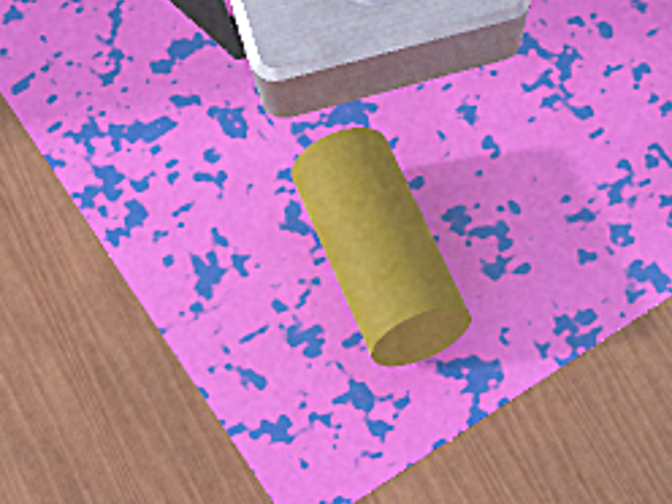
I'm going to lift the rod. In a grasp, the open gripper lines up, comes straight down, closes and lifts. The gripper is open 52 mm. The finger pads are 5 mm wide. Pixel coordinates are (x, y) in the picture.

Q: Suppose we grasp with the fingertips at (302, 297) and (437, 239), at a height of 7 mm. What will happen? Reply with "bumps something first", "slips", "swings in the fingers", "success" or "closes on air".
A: success
